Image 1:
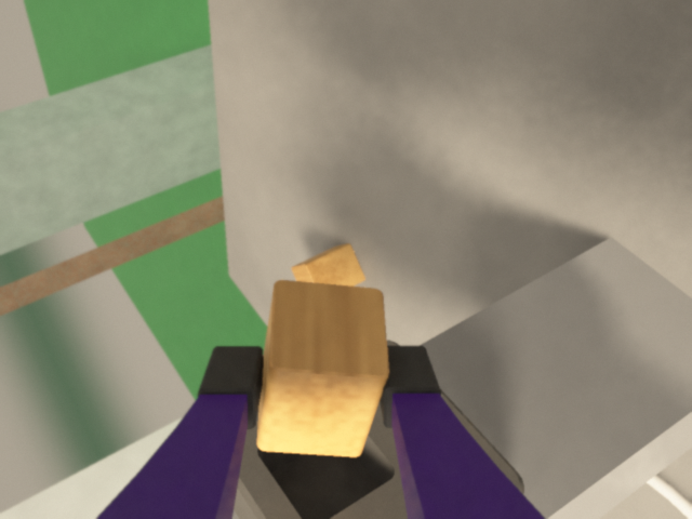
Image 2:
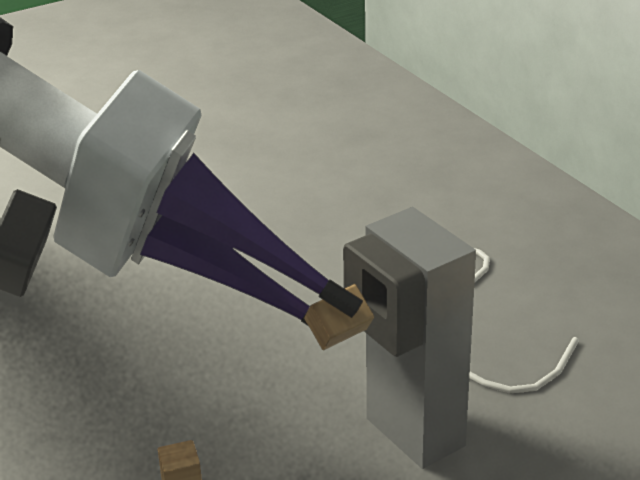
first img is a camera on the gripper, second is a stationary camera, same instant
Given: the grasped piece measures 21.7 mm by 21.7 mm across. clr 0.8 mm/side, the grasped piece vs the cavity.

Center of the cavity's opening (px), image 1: (325, 461)
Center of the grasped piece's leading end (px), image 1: (310, 409)
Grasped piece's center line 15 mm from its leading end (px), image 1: (319, 367)
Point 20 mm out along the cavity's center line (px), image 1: (326, 410)
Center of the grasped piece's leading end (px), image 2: (360, 306)
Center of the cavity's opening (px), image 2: (374, 293)
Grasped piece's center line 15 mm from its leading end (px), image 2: (337, 318)
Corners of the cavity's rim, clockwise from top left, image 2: (361, 267), (387, 286), (386, 320), (362, 300)
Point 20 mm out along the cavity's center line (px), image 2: (345, 306)
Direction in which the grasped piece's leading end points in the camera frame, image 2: [0.86, -0.39, 0.34]
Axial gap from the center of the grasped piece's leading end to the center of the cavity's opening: 13 mm
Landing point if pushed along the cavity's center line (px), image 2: (380, 298)
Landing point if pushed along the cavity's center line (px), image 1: (310, 442)
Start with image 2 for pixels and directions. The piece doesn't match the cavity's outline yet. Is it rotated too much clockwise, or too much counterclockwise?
It's rotated too much clockwise.
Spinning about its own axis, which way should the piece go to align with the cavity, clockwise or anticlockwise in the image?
It should go anticlockwise.
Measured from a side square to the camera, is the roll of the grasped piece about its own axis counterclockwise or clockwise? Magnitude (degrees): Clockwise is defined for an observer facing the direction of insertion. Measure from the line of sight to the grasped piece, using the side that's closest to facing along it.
Counterclockwise, 13°
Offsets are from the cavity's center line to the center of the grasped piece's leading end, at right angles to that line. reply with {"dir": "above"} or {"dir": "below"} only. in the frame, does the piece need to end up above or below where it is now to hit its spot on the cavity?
{"dir": "above"}
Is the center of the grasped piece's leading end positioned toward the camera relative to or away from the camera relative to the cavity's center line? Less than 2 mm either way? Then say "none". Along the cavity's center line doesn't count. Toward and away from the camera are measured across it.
Toward
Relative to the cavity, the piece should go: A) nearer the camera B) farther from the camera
B
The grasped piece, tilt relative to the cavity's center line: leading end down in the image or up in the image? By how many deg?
Up, 1°
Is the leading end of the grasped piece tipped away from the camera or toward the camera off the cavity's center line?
Toward
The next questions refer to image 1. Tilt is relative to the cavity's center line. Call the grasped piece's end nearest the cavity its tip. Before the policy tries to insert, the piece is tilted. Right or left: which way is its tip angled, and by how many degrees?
Left, 8 degrees
